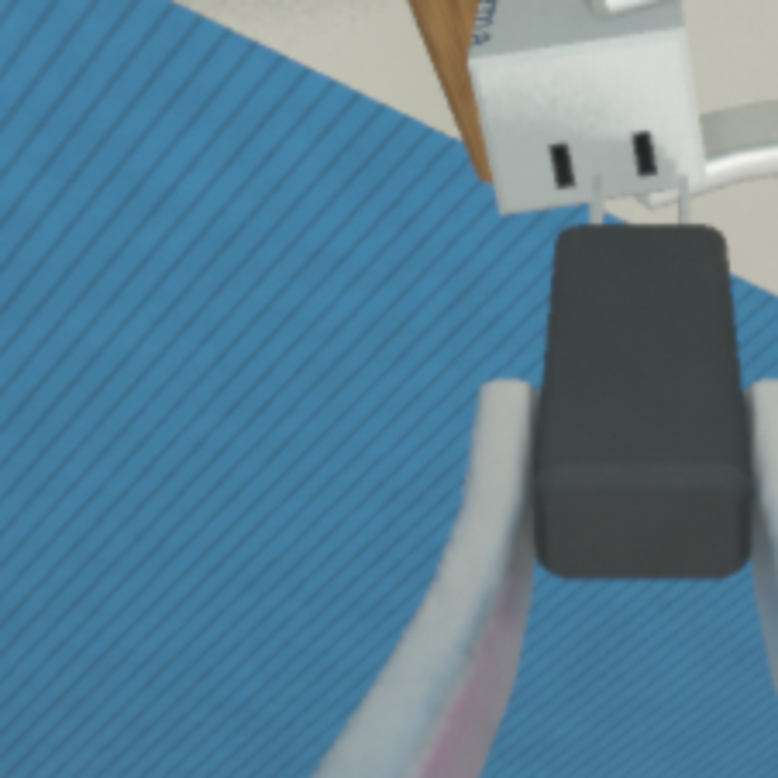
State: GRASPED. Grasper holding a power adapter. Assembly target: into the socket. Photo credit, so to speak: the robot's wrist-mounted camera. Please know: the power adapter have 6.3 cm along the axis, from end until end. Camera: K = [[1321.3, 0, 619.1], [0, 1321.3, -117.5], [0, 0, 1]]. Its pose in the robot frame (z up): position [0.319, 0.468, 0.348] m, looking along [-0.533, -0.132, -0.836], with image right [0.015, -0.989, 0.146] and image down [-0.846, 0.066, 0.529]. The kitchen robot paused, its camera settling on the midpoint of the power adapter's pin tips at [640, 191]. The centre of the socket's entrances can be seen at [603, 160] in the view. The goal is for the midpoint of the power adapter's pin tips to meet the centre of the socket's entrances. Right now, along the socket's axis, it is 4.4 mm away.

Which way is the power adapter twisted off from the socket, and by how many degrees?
Clockwise, 8°
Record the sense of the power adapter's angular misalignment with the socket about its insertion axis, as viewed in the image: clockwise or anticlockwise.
clockwise
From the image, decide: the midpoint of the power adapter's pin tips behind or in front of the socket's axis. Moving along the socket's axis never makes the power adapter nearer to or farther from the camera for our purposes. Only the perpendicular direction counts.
behind
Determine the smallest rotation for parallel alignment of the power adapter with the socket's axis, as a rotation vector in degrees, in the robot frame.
[2, 3, -1]
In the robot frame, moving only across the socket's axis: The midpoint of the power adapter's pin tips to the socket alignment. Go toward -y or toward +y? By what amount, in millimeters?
5 mm +y
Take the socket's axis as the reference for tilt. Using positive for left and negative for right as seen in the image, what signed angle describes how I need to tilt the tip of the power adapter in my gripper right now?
2°
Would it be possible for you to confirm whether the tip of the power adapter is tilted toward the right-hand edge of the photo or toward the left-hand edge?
It is tilted toward the right-hand edge.
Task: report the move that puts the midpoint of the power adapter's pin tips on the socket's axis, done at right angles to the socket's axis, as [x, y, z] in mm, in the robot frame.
[2.6, 5.4, -1.4]
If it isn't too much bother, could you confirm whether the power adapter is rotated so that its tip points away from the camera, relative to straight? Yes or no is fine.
No
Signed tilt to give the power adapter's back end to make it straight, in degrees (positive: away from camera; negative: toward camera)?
-3°
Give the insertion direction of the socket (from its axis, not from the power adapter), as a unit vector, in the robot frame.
[-0.24, -0.13, -0.96]
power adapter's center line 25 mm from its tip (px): [641, 300]
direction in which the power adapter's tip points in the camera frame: [0.01, -0.36, 0.93]
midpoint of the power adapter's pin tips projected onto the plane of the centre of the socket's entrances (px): [639, 175]
